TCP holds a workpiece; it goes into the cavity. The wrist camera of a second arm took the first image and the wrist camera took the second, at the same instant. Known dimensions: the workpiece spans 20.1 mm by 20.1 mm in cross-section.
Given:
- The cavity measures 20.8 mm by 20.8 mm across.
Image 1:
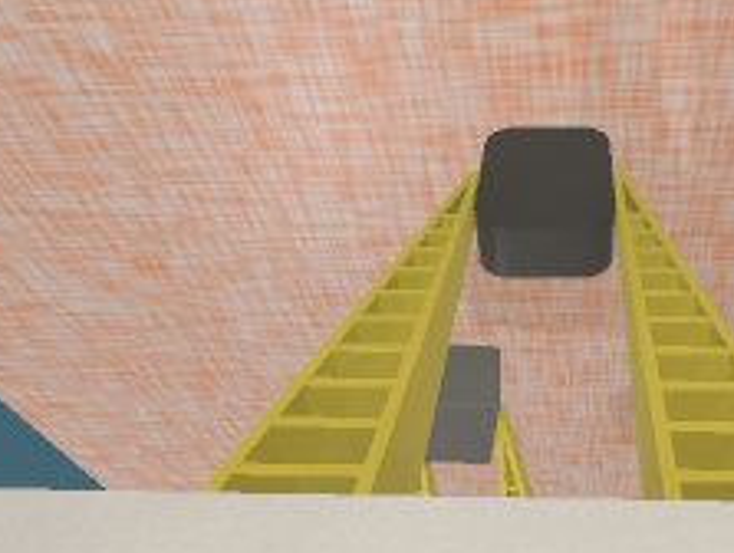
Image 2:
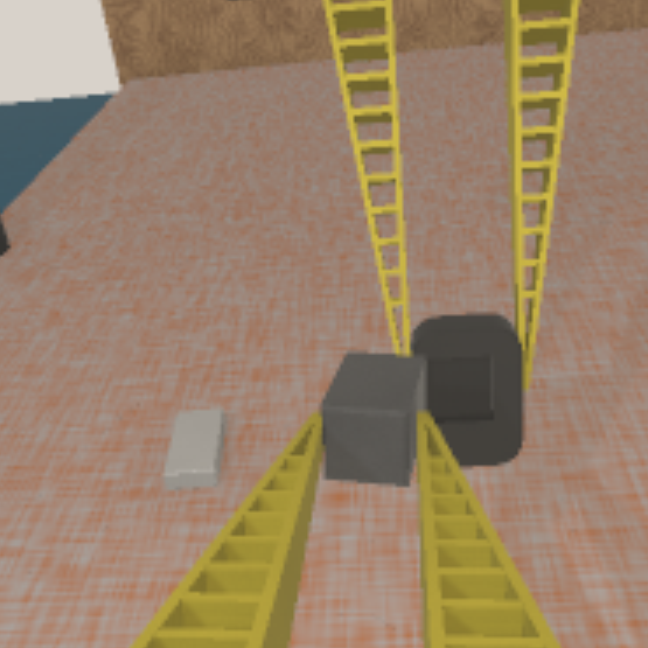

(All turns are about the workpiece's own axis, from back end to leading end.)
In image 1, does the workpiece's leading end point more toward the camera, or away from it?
toward
